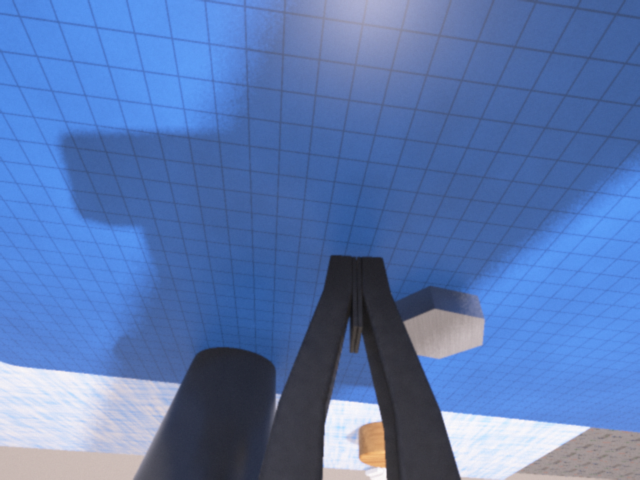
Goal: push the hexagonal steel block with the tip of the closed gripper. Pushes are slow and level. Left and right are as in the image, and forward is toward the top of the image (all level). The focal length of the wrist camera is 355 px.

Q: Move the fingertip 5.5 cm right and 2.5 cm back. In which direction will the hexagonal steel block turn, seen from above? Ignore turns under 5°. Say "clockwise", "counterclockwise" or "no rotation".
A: clockwise
